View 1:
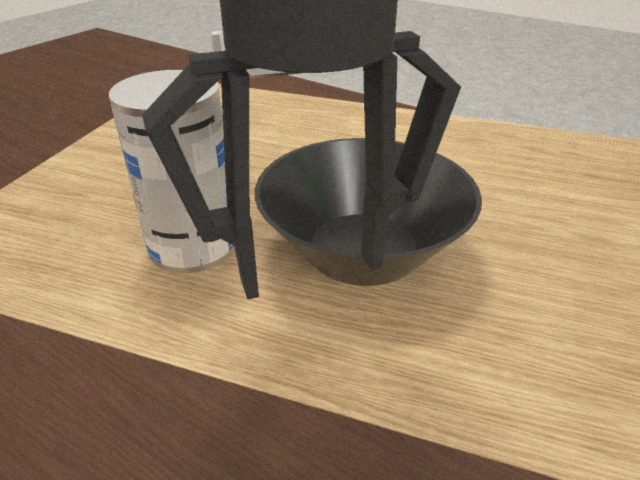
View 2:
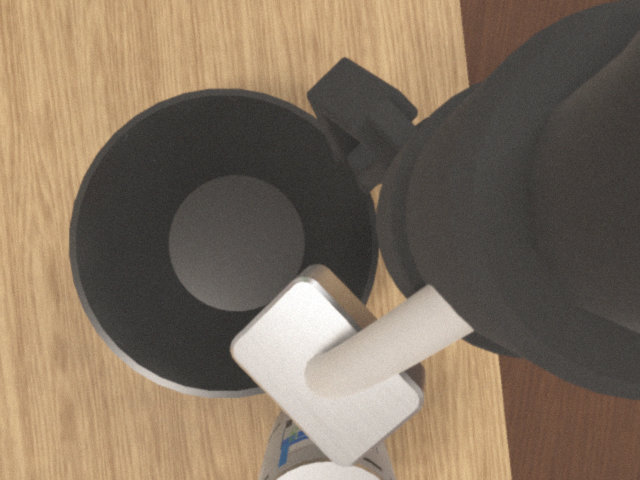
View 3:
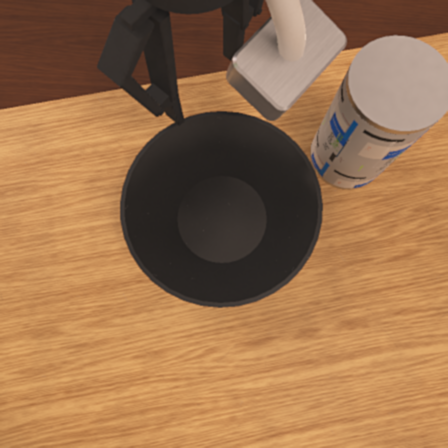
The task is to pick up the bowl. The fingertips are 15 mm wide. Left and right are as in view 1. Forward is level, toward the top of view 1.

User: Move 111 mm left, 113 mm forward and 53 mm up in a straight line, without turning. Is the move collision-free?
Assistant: No.
